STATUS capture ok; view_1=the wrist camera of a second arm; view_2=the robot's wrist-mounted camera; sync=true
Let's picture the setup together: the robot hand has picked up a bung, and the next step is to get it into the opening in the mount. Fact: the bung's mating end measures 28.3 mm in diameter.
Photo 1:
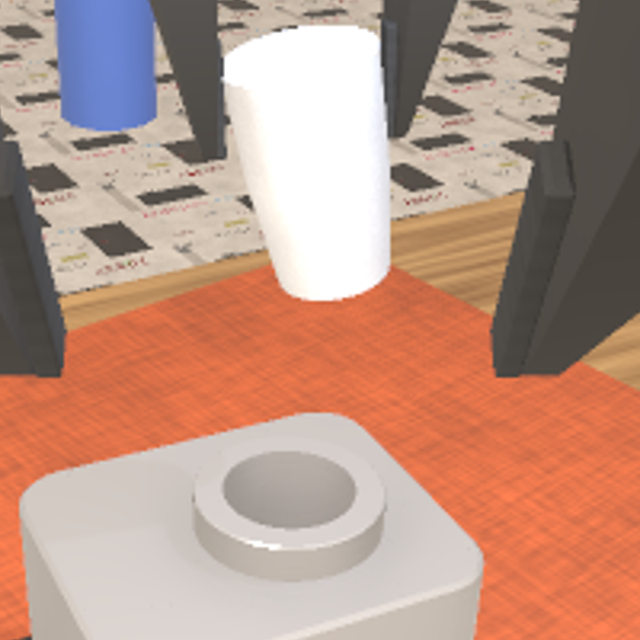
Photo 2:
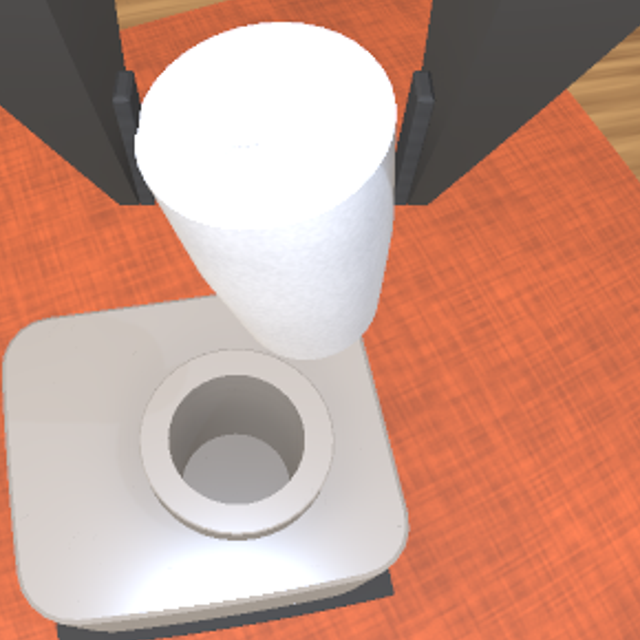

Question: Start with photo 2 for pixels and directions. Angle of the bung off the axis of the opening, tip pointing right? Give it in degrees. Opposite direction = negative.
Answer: 11

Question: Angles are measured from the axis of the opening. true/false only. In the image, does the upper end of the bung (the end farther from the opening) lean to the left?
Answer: true

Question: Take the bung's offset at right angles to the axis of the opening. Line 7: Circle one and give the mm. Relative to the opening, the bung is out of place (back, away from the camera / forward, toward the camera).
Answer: Back, away from the camera, 12.8 mm

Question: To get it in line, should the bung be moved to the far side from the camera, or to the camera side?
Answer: To the camera side, 12.8 mm.

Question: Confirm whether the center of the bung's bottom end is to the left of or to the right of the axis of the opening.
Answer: right

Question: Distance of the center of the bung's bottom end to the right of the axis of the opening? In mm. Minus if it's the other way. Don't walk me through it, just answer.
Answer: 9.9
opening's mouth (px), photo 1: [289, 488]
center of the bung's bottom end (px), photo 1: [333, 270]
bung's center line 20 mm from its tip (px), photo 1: [319, 182]
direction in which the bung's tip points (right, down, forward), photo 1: [0.17, 0.81, 0.57]
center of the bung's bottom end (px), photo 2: [308, 294]
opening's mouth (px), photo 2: [236, 438]
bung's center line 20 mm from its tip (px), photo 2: [292, 232]
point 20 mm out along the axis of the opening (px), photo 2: [237, 408]
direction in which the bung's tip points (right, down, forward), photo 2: [0.15, 0.52, 0.84]
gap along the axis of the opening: 44.5 mm
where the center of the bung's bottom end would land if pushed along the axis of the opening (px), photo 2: [290, 387]
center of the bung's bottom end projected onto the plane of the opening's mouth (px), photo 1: [324, 451]
